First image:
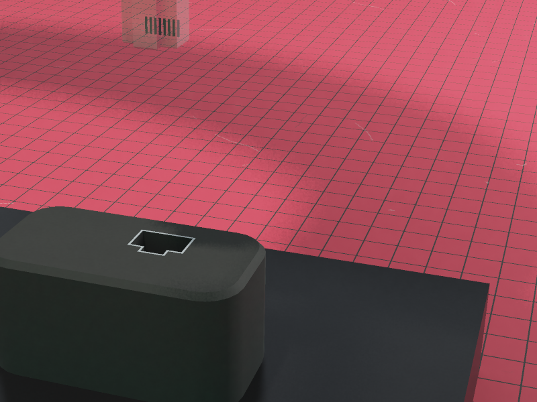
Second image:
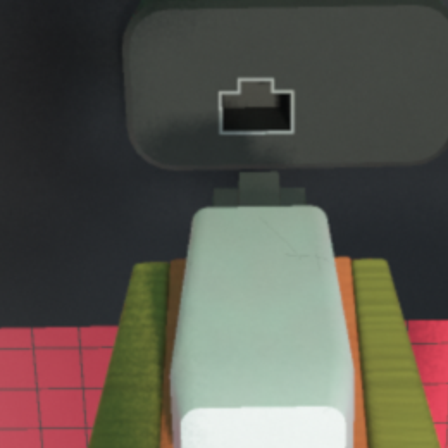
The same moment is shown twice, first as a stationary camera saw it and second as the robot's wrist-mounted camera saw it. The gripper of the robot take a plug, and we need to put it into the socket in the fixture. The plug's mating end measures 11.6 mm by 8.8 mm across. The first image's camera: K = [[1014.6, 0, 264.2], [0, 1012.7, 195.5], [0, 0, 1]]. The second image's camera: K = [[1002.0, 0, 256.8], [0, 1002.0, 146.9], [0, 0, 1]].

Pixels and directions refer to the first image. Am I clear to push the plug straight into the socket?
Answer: Yes. It's lined up and straight, so push it straight in.
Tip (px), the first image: (156, 41)
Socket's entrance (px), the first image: (161, 241)
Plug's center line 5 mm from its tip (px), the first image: (155, 17)
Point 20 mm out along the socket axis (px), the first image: (159, 156)
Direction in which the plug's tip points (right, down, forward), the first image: [-0.02, 0.91, 0.42]
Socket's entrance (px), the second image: (256, 112)
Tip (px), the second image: (259, 211)
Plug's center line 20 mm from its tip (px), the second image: (260, 279)
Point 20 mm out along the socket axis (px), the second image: (257, 150)
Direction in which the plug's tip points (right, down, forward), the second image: [0.00, -0.32, 0.95]
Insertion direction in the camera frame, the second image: [-0.01, -0.32, 0.95]
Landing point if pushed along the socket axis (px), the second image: (256, 112)
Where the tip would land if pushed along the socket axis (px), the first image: (161, 241)
